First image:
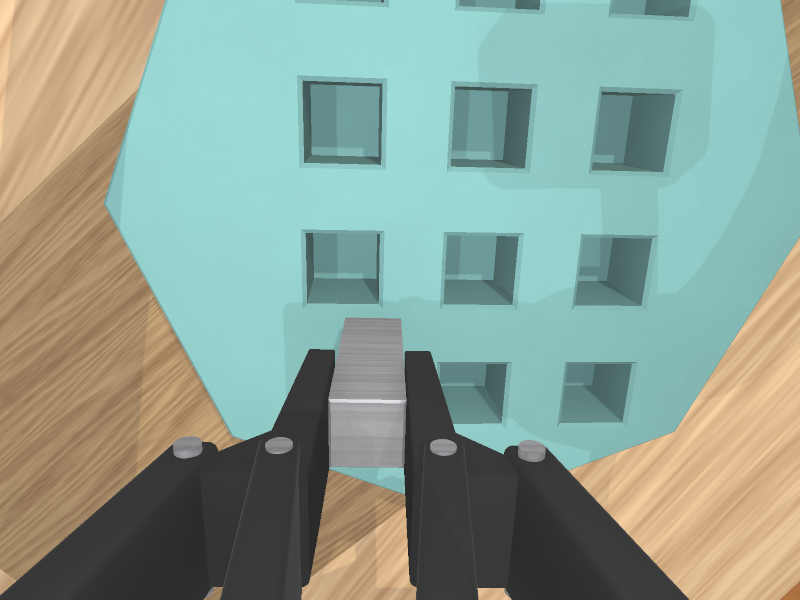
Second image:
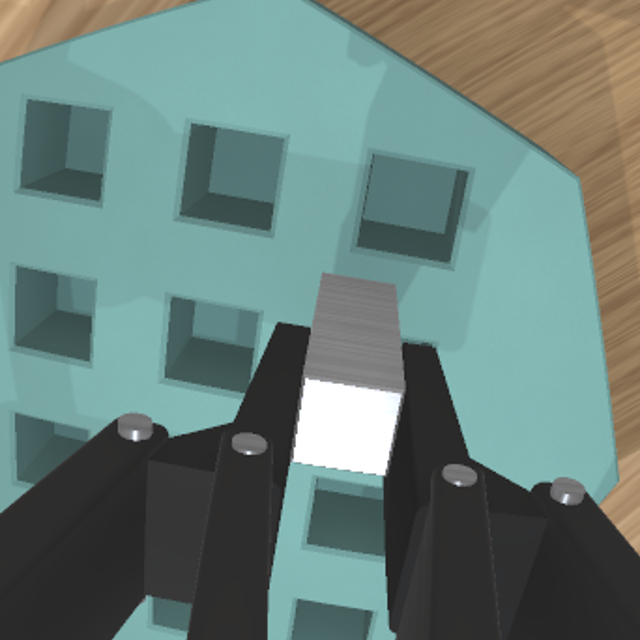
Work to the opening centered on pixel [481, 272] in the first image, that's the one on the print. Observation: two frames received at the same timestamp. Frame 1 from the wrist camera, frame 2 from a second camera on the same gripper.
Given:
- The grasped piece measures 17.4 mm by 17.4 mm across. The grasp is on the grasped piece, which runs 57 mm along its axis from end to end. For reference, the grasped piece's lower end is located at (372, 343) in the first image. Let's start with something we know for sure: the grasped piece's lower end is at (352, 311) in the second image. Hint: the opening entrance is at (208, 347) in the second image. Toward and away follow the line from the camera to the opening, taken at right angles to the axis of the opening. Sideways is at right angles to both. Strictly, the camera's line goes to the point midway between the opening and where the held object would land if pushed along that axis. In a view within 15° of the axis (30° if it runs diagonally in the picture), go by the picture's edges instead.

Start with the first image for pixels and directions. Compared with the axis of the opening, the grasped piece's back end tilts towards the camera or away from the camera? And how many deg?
Towards, 1 degree

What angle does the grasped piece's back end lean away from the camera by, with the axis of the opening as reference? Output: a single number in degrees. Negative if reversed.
-1

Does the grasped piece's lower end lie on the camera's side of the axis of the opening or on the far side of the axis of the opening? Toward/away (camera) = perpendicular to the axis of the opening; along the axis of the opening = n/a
Far side

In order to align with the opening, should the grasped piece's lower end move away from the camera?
No

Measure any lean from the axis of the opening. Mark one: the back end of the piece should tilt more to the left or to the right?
right

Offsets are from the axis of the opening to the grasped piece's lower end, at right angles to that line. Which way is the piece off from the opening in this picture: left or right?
left

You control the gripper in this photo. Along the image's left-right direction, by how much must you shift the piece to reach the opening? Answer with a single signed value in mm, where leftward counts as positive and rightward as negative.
-40 mm
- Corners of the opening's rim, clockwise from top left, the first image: (447, 236), (519, 237), (513, 306), (443, 305)
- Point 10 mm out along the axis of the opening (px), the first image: (487, 280)
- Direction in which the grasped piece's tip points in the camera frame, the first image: [-0.03, -0.31, 0.95]
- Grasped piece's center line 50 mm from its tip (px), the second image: (347, 409)
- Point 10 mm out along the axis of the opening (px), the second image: (199, 362)
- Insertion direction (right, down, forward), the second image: [0.01, -0.29, 0.96]
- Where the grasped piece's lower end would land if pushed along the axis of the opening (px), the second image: (355, 297)
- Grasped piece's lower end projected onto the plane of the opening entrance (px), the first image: (372, 331)
